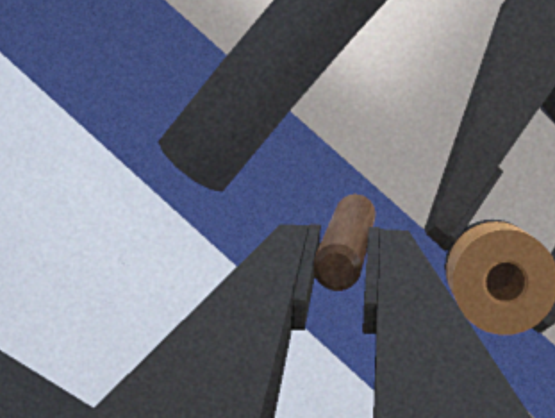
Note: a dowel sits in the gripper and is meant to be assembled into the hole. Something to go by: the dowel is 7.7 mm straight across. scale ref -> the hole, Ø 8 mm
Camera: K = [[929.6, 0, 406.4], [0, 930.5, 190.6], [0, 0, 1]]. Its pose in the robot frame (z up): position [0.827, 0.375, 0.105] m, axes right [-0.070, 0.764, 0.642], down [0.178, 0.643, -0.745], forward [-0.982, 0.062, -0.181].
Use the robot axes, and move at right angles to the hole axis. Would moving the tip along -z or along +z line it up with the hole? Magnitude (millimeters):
8.0 mm +z
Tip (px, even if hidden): (355, 212)
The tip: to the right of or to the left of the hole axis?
Left
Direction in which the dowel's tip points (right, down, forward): [0.03, -0.22, 0.98]
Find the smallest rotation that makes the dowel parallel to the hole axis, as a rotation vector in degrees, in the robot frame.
[1, -9, -3]
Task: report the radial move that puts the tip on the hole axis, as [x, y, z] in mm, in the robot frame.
[-1.3, 32.5, 8.0]
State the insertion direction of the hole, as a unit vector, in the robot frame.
[-0.99, 0.00, -0.16]
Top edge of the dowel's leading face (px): (355, 198)
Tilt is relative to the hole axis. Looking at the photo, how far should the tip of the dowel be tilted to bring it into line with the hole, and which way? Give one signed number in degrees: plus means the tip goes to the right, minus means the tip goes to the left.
-3°
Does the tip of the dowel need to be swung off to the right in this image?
No.
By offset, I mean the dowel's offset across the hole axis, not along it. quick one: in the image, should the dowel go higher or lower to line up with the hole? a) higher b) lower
b
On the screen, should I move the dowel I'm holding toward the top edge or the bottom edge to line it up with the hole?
bottom
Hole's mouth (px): (505, 282)
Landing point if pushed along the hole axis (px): (356, 210)
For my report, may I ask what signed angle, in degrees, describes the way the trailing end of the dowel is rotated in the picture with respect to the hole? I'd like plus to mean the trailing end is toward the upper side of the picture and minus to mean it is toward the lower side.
-9°
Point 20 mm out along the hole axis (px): (521, 299)
